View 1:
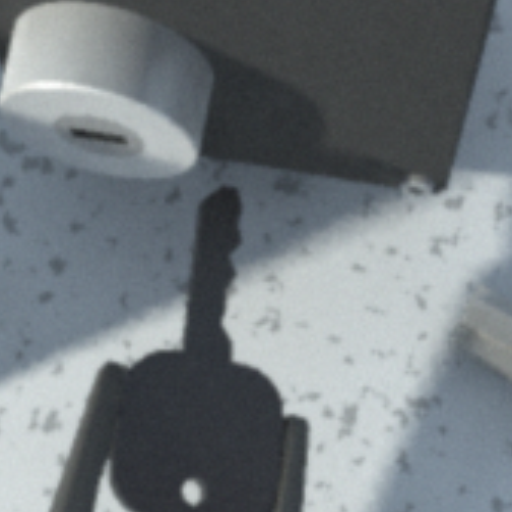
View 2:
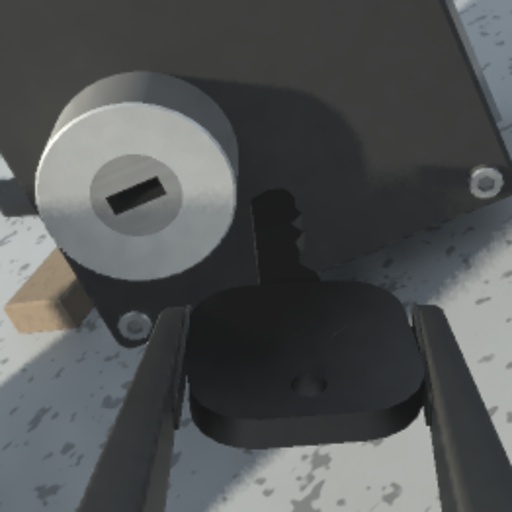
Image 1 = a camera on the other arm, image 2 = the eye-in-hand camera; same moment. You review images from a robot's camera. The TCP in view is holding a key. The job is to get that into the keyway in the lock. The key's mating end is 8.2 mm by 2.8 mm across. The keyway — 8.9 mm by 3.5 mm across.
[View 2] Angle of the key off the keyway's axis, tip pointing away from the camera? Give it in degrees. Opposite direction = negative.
2
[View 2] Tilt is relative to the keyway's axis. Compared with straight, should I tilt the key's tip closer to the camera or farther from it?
Closer to the camera.
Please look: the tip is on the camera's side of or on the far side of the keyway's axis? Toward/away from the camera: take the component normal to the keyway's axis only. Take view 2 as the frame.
Camera's side
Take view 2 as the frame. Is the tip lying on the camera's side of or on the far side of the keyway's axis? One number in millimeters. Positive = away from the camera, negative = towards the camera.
-2.9
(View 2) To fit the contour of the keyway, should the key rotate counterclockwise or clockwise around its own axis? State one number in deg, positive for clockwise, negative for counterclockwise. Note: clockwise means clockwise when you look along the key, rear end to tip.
-24
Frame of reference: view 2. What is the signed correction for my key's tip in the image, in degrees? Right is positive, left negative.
3°
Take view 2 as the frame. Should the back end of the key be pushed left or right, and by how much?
Left, 3°
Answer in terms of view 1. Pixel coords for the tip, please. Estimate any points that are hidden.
(227, 189)
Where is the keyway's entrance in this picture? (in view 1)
(99, 136)
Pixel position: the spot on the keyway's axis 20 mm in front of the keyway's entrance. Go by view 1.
(73, 260)
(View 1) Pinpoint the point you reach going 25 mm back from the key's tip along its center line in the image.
(209, 341)
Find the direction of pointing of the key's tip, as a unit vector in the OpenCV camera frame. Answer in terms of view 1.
[0.11, -0.99, 0.12]
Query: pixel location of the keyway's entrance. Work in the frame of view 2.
(136, 195)
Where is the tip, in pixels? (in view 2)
(276, 197)
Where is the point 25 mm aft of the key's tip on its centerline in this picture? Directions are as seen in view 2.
(290, 283)
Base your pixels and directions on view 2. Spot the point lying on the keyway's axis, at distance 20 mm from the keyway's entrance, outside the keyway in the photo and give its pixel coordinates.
(119, 265)
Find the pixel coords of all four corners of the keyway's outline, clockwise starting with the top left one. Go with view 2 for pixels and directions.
(105, 197), (157, 175), (167, 193), (115, 215)
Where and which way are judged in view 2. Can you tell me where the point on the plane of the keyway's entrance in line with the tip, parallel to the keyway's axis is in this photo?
(276, 192)
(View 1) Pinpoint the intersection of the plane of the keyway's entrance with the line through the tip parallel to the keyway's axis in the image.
(229, 179)
